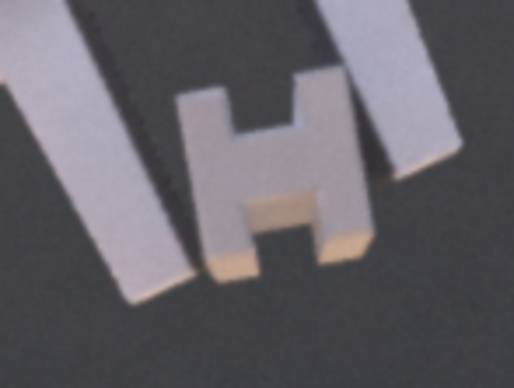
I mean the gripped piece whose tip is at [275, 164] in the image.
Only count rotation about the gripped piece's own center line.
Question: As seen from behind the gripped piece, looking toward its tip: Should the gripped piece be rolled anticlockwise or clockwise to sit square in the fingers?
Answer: Clockwise
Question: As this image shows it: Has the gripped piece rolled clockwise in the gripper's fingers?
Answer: Yes
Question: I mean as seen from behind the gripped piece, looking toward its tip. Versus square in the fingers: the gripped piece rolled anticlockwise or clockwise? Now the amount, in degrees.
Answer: 15° anticlockwise
